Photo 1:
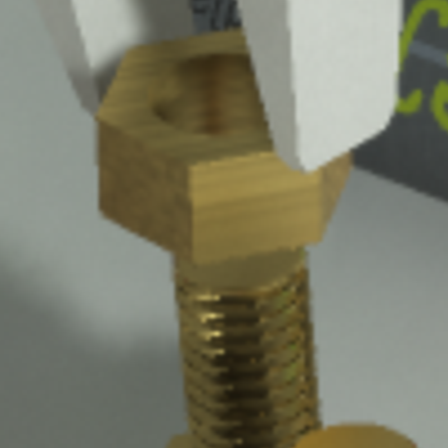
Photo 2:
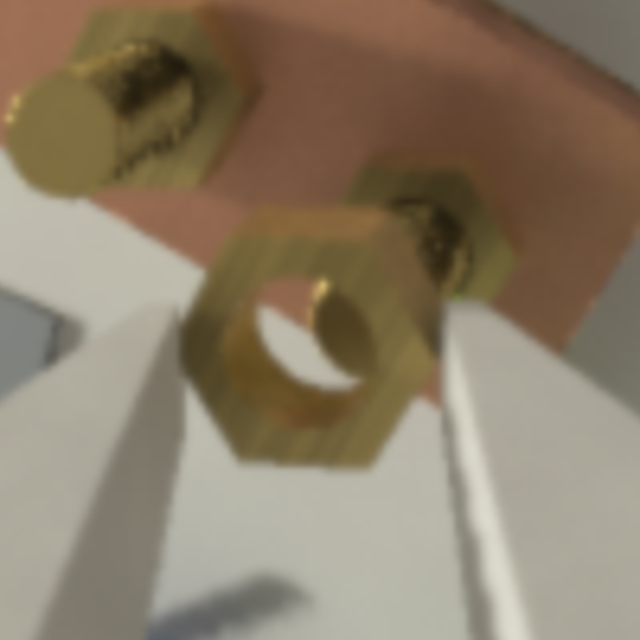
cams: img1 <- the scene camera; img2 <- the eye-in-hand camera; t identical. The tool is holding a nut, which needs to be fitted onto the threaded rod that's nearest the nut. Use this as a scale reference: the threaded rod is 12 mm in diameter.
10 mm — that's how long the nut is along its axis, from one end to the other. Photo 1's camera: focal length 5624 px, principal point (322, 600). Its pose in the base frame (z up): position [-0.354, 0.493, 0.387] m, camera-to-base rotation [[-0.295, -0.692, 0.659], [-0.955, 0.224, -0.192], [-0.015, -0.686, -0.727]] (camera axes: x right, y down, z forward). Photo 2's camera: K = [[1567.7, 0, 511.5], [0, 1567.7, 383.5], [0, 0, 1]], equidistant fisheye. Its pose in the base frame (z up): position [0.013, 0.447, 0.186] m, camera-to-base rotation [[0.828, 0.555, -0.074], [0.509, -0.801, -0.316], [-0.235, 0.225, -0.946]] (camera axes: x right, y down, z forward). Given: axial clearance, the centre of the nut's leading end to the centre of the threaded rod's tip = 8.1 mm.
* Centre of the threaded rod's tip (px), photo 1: (238, 251)
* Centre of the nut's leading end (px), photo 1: (226, 195)
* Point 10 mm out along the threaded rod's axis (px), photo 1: (230, 153)
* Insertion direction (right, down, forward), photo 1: [0.07, 0.80, 0.60]
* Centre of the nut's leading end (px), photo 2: (329, 316)
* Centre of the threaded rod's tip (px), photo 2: (371, 324)
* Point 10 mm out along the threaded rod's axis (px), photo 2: (351, 357)
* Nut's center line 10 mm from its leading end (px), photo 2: (299, 354)
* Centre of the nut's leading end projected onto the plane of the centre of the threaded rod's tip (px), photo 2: (347, 291)
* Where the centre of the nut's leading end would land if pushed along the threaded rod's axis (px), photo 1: (233, 275)
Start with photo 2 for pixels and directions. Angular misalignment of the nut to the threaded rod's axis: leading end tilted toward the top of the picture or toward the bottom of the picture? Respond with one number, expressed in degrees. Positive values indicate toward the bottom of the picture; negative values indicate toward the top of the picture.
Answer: -1
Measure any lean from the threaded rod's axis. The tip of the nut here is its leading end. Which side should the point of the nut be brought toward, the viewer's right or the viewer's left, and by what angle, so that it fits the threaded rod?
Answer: The viewer's left, 3°
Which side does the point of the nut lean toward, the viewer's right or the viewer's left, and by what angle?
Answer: The viewer's right, 3°
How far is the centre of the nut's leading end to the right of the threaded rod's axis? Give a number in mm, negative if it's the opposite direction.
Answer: -2
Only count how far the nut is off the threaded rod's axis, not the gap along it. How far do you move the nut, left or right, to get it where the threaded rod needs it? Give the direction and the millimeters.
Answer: 2 mm right
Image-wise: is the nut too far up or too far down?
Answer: Too far up
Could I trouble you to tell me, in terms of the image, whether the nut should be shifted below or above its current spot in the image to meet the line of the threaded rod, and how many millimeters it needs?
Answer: Below, 3 mm
